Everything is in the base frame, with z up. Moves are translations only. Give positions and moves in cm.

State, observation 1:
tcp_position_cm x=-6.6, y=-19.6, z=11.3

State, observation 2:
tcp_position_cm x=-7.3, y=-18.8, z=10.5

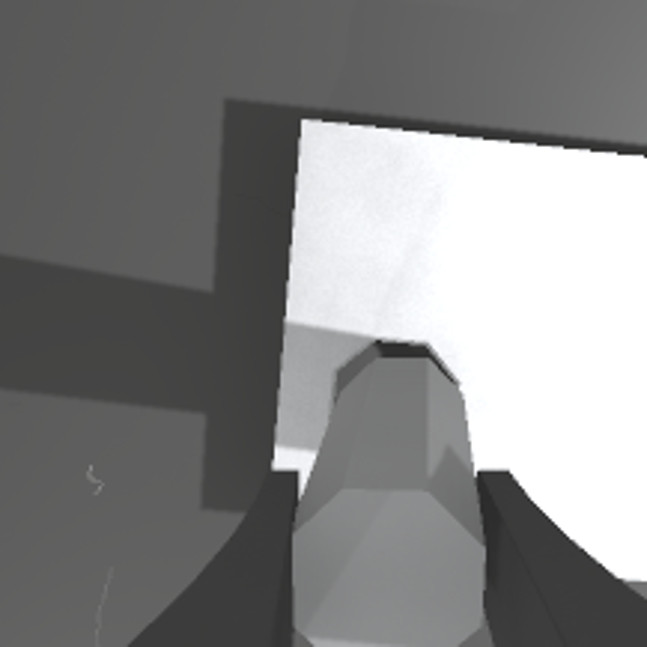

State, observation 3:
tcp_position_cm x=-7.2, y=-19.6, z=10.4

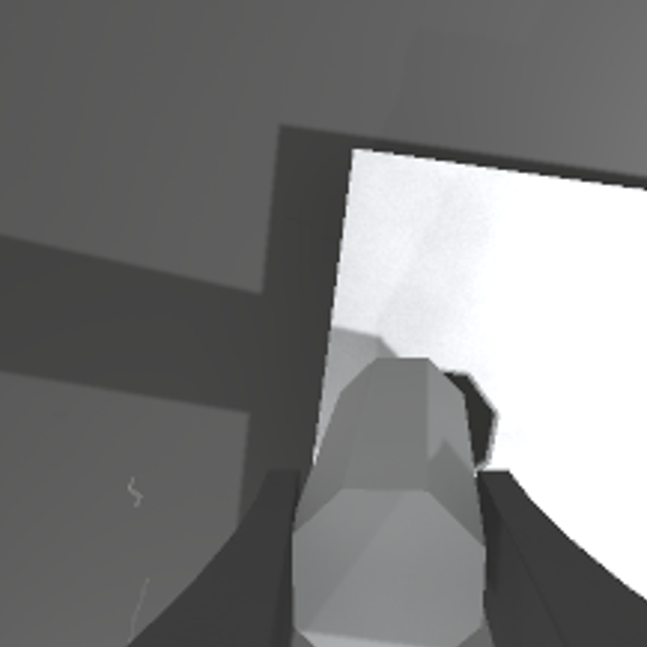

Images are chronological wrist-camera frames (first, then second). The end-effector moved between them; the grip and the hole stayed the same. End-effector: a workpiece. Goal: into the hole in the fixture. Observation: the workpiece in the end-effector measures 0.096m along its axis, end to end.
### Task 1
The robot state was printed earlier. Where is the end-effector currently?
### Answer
x=-7.2, y=-19.6, z=10.4
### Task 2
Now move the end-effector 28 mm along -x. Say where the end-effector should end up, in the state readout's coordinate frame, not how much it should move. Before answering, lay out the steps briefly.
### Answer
Now at x=-7.2, y=-19.6, z=10.4
Move by x=-2.8, y=0.0, z=0.0
x: -7.2 - 2.8 = -10.0
y: -19.6 + 0.0 = -19.6
z: 10.4 + 0.0 = 10.4
So: x=-10.0, y=-19.6, z=10.4
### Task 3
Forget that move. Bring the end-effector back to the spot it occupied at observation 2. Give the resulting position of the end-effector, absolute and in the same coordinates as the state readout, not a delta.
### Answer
x=-7.3, y=-18.8, z=10.5
